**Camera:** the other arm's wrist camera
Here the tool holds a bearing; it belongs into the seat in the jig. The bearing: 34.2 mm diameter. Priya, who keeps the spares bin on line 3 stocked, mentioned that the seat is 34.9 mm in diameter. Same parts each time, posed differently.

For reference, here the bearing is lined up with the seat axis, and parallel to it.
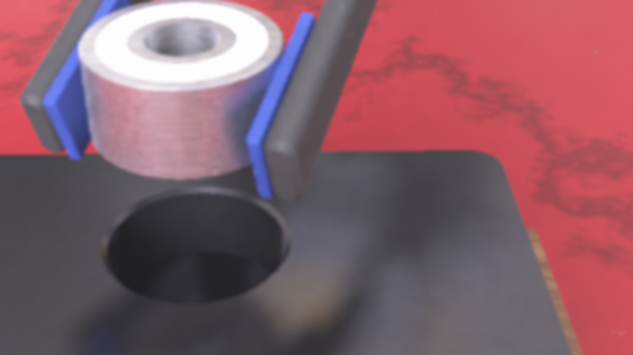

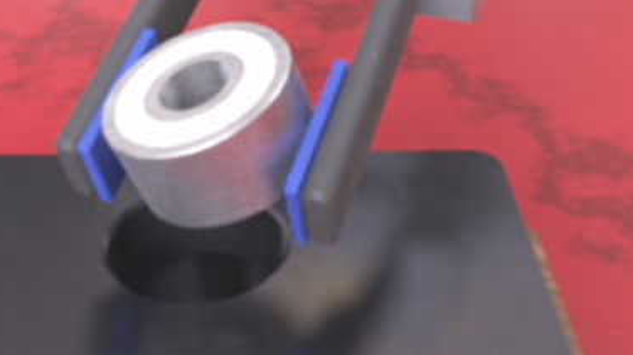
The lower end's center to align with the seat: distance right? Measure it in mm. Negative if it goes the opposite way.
-7.2

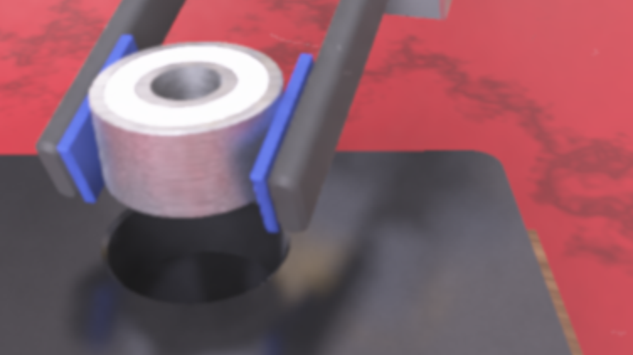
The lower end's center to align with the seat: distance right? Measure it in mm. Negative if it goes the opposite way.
-1.0

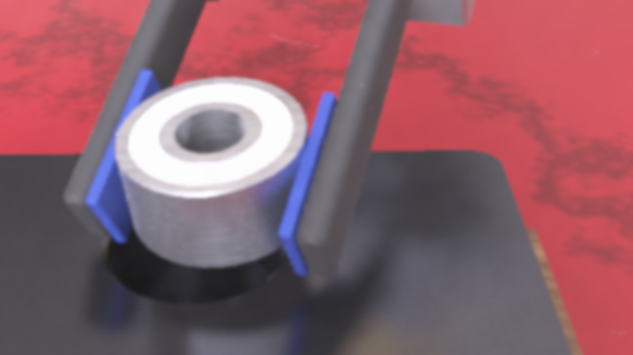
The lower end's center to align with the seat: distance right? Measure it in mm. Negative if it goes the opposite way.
-5.5

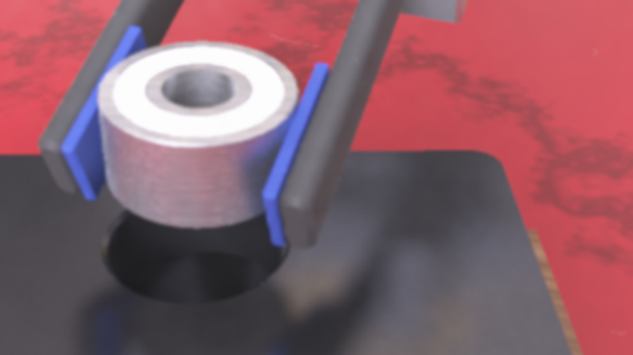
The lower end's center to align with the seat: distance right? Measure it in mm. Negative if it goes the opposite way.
-1.9

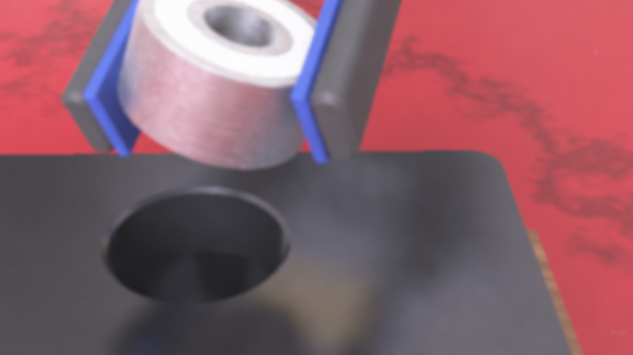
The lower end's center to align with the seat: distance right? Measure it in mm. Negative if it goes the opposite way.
-4.7

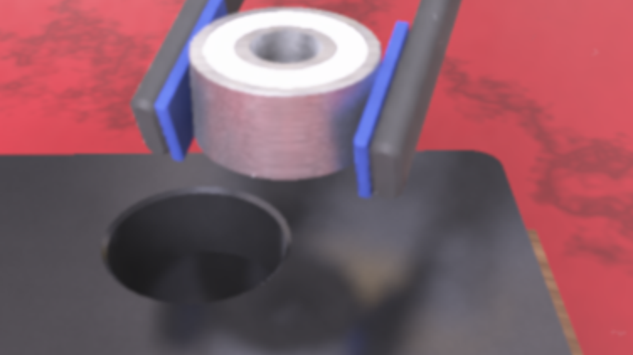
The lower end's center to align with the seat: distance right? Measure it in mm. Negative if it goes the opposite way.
-17.8

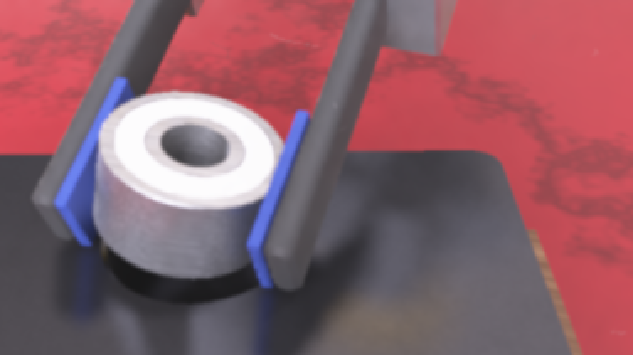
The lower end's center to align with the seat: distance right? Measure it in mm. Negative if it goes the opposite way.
+2.1
